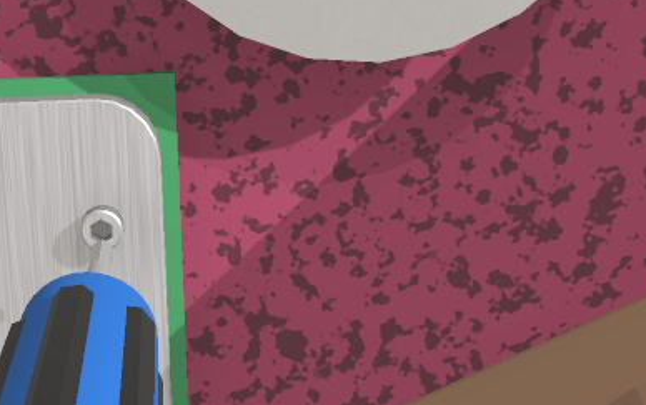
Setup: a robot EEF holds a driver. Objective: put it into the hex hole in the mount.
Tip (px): (102, 249)
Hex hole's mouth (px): (101, 231)
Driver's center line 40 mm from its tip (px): (85, 354)
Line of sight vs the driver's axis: 17°
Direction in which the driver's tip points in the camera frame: [0.00, -0.32, 0.95]
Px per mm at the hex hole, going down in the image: 6.6
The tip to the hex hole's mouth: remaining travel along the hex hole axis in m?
Can't tell exactly from nearly end-on: about 0.0010 to 0.0190 m. A side view would settle it.
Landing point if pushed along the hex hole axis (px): (106, 234)
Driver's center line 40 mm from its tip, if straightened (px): (79, 338)
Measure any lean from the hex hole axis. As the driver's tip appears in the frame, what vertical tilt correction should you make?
Tip tilted down
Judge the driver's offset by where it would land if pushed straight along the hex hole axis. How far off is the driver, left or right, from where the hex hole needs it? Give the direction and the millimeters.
0.7 mm right
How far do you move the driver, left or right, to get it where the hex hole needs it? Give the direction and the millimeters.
0.7 mm left
